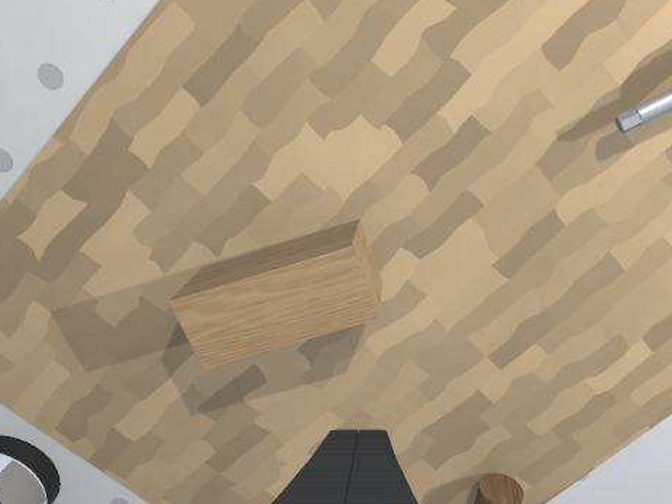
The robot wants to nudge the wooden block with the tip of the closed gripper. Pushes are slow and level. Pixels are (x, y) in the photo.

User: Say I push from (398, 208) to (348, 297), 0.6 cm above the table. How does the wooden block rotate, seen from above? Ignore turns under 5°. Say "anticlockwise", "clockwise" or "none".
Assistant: clockwise
